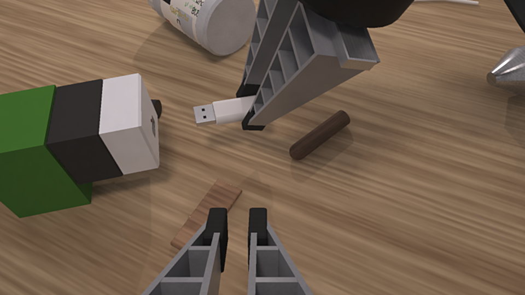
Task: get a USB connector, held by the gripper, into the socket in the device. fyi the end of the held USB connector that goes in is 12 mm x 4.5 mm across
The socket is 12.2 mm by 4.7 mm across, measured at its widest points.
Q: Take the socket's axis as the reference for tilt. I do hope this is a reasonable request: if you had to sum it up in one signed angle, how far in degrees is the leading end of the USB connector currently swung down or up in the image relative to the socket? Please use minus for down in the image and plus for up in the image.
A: +2°
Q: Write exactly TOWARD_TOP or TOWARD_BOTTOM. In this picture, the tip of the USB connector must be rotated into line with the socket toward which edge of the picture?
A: TOWARD_BOTTOM
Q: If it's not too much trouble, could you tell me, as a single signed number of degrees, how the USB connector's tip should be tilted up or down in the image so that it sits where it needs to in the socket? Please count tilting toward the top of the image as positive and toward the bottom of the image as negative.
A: -2°
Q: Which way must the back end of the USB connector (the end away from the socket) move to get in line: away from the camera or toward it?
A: Toward it
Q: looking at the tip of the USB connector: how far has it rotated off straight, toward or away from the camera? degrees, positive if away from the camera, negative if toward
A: -6°
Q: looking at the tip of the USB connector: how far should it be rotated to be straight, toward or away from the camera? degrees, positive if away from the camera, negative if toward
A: +6°
